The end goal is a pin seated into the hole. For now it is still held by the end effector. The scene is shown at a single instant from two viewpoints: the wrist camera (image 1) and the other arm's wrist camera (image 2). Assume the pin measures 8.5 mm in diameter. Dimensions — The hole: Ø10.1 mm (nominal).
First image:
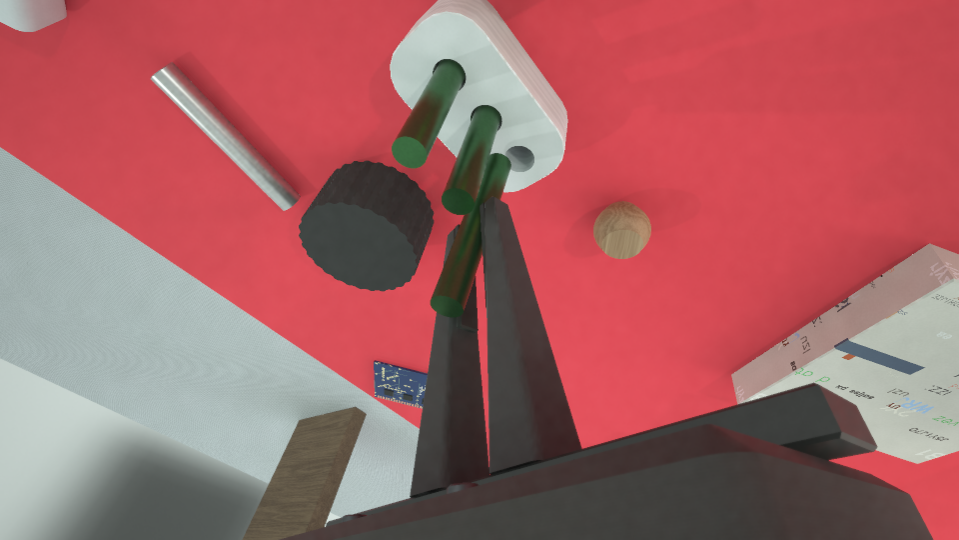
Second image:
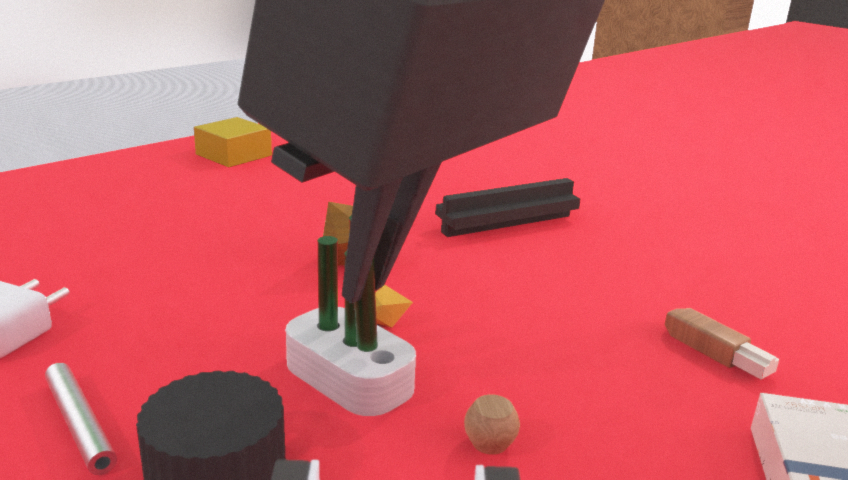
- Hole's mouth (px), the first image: (519, 159)
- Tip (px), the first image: (498, 164)
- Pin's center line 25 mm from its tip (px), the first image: (479, 215)
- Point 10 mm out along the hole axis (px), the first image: (515, 177)
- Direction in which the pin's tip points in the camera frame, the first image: [0.24, -0.74, 0.63]
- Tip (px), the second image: (367, 345)
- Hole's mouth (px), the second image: (382, 357)
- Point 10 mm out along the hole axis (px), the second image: (382, 336)
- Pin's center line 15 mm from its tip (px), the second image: (365, 314)
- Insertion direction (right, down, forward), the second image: [-0.04, 0.91, 0.42]
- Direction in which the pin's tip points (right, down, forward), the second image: [0.02, 0.89, 0.46]
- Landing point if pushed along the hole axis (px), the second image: (367, 356)
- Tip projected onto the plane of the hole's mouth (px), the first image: (500, 155)
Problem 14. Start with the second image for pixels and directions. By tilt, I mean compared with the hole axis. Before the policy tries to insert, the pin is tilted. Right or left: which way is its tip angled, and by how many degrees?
Right, 3 degrees
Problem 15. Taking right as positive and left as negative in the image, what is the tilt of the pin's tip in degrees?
3°
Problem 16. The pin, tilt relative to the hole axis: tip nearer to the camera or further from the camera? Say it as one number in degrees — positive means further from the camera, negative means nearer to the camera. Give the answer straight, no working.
3
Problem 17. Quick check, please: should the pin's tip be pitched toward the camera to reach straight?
Yes
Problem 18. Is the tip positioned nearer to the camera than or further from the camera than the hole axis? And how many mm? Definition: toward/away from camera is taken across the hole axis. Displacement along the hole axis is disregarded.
Further, 0.4 mm
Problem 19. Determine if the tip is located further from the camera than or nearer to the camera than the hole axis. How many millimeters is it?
Further, 0.4 mm
